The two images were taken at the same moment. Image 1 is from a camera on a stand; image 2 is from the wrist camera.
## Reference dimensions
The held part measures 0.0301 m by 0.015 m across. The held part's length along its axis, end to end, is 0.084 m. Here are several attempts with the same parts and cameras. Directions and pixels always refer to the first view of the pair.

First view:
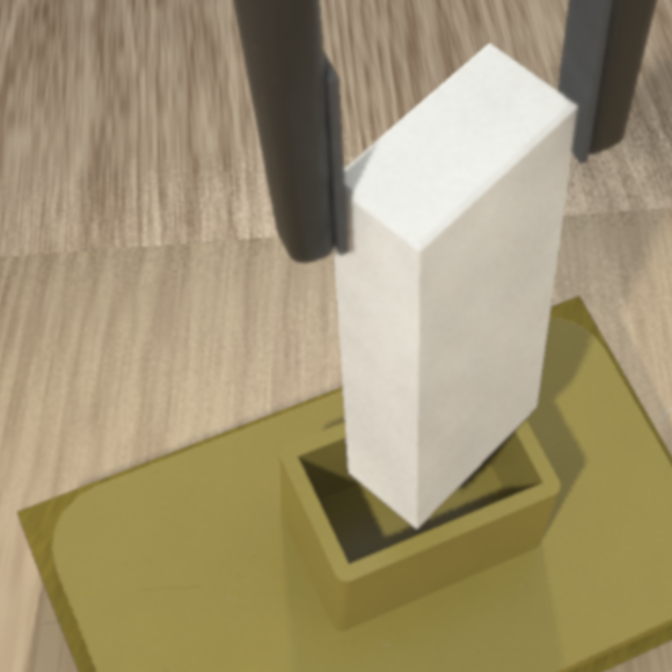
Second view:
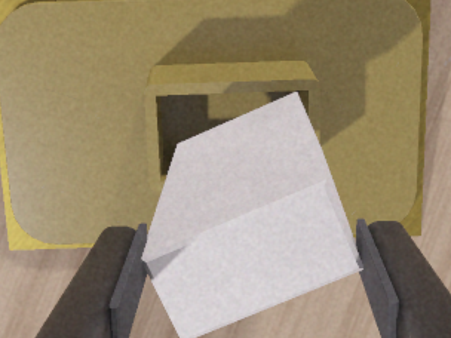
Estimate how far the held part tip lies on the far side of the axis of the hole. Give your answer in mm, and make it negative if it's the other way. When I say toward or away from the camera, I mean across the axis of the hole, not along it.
2
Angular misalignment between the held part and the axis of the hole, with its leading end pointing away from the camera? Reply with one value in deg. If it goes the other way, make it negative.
-1
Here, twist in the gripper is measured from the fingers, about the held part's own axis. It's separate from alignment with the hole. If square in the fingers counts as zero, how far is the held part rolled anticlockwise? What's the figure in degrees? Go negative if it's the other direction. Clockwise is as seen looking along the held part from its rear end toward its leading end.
23
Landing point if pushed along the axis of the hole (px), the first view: (439, 463)

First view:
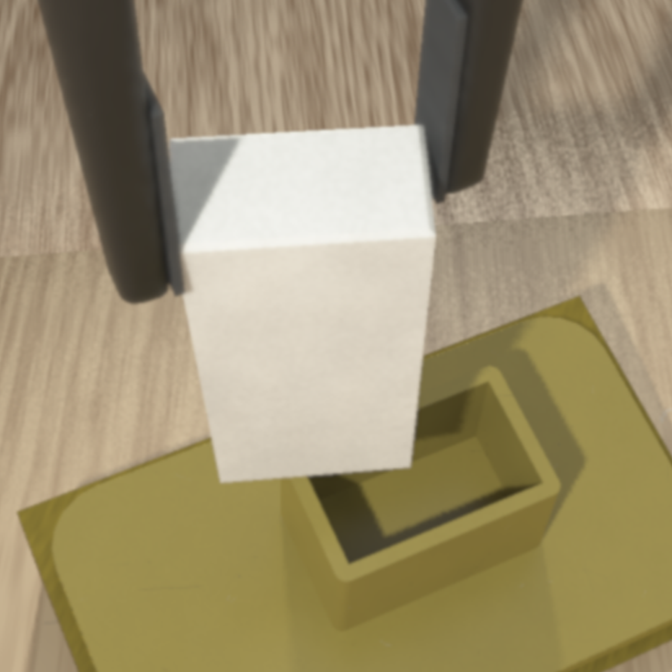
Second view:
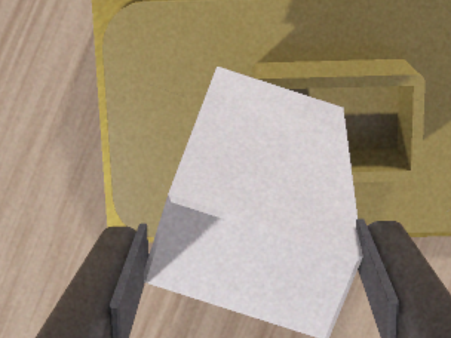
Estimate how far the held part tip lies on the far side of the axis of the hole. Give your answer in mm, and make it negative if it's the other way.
-2
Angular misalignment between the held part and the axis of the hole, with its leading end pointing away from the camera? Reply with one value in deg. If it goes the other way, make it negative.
5
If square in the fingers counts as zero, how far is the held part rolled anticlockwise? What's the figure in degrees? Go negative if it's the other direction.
-19
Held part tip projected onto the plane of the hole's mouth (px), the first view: (311, 471)

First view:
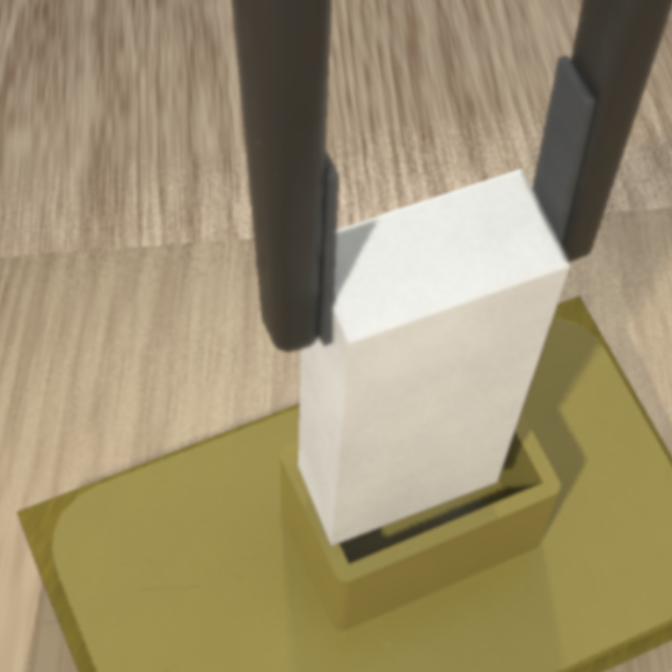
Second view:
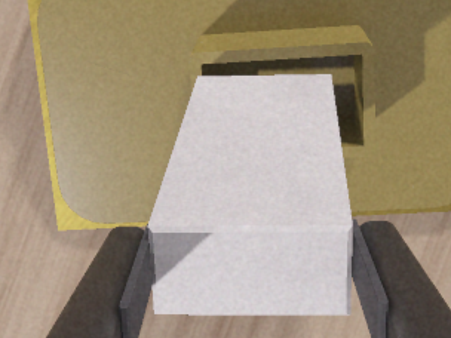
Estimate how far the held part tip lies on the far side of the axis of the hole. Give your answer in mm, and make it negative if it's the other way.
-2
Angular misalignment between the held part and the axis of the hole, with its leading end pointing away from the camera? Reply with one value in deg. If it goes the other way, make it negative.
4
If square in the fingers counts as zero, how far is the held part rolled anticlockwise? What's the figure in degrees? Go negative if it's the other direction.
0
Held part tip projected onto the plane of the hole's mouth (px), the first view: (397, 477)
